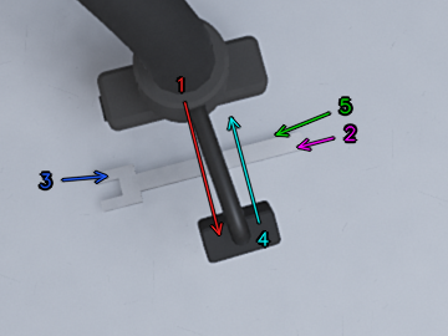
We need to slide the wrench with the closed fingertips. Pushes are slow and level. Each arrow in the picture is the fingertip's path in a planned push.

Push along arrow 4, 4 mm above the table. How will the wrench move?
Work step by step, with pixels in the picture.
The push goes from (259, 222) to (231, 118).
In the picture, it goes mostly up.
The center of mass is at (192, 169).
The push's line passes right of the center of mass.
Pushing up, right of the center of mass, turns it counterclockwise.
Answer: It slides, and turns counterclockwise by about 30° (seen from above).
